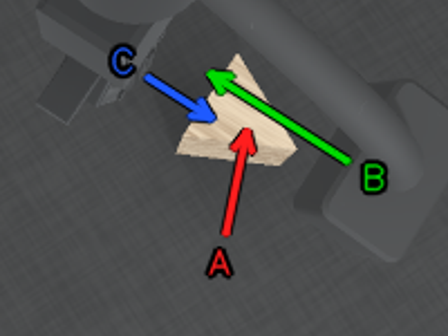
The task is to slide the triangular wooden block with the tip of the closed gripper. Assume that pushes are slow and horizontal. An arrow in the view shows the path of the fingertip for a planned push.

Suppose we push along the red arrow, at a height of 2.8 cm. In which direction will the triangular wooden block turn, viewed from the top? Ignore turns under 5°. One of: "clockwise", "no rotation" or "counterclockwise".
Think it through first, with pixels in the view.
The push goes from (226, 233) to (246, 132).
In the view, it goes mostly up.
The center of mass is at (232, 122).
The push's line passes right of the center of mass.
Pushing up, right of the center of mass, turns it counterclockwise.
Answer: counterclockwise
